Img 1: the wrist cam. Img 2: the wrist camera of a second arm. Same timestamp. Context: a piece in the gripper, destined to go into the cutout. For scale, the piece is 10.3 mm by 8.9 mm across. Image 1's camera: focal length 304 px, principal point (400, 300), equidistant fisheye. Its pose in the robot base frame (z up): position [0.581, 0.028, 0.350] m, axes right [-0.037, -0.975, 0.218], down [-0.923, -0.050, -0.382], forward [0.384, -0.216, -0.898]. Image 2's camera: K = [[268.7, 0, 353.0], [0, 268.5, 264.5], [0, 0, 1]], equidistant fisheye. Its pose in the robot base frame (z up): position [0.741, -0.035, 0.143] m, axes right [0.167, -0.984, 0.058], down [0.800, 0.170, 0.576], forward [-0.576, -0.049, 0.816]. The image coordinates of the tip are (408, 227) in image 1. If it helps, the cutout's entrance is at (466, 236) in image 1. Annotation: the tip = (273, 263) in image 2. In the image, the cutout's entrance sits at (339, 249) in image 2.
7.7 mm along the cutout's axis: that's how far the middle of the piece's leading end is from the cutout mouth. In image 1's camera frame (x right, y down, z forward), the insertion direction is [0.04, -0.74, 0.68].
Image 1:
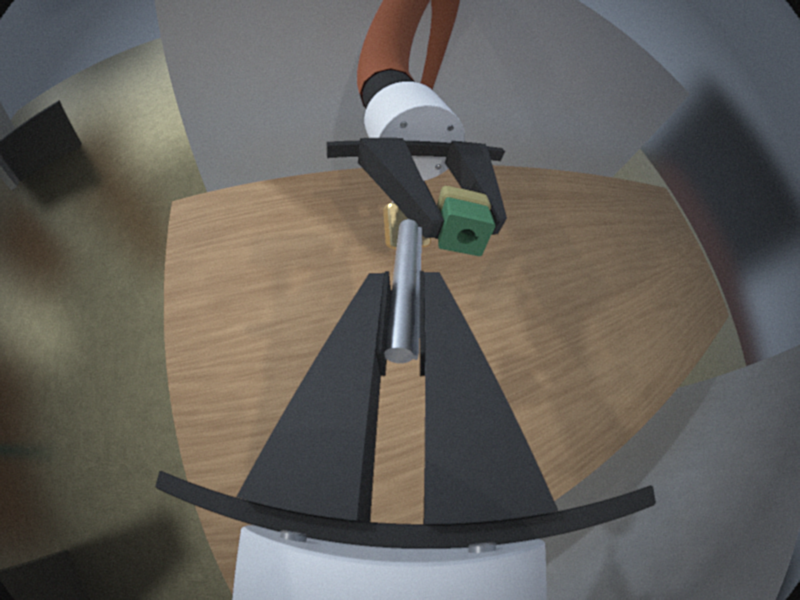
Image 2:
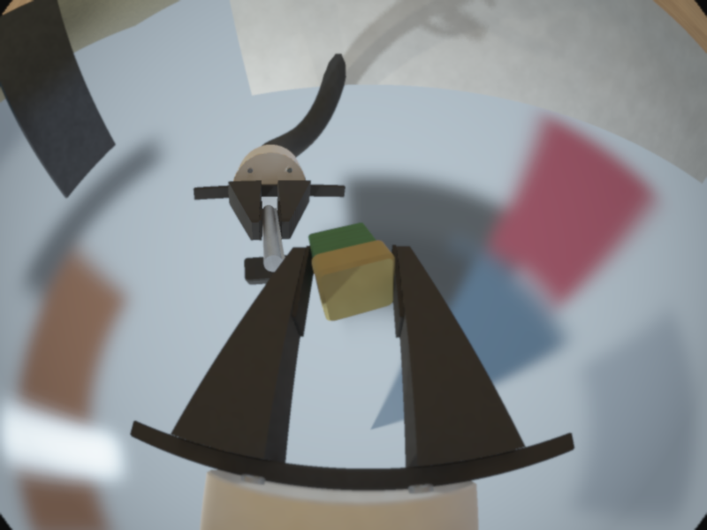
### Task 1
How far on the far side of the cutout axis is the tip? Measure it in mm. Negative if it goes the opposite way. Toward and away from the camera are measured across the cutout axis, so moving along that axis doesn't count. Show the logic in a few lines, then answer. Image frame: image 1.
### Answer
Image 1: tip at (408, 227), cutout at (466, 236)
Image 2: tip at (273, 263), cutout at (339, 249)
Let g be the gap along the axis, d the offset away from image 1's camera, and s the offset to the right in image 1
s ≈ -27.4 mm
In image 1 it looks -9.6 mm out along the axis: 0.59 g + 0.8 d + 0.12 s = -9.6
In image 2 it looks -30.3 mm across the axis (right is positive): 0.57 d + 0.82 s = -30.3
Solving: g = 7.9 mm, d = -13.7 mm
Answer: -13.7
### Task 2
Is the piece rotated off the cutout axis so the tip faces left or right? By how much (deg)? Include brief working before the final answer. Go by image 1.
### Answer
Tip at (408, 227)
50 mm back along its center line: (402, 307)
If it were straight, that would be at (405, 309)
The difference has a component of 2.5 px left
At about 2.89 px/mm, that's 2.5 / 2.89 = 0.9 mm
Its rear end leans asin(0.9 / 50) = 1° that way, so its tip points right
Answer: Right, 1 deg
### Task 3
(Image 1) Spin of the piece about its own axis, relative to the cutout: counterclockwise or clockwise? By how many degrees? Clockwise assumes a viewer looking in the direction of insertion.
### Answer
Counterclockwise, 3 deg
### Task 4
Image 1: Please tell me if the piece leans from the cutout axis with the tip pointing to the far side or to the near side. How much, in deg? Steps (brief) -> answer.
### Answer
If it were straight, the piece would be seen about 34° from end-on
It's seen about 33° from end-on
Its rear end leans 34 - 33 = 1° to the near side, so its tip points to the far side
Answer: Far side, 1 deg
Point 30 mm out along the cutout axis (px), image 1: (474, 276)
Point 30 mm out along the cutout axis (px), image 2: (325, 221)
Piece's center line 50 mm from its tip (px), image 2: (269, 221)
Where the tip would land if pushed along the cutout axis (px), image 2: (274, 273)
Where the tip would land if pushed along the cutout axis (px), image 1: (409, 218)
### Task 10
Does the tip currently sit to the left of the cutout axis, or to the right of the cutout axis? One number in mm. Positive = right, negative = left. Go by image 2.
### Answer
-30.5
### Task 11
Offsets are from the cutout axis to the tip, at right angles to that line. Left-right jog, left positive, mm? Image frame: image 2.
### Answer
-30.5 mm
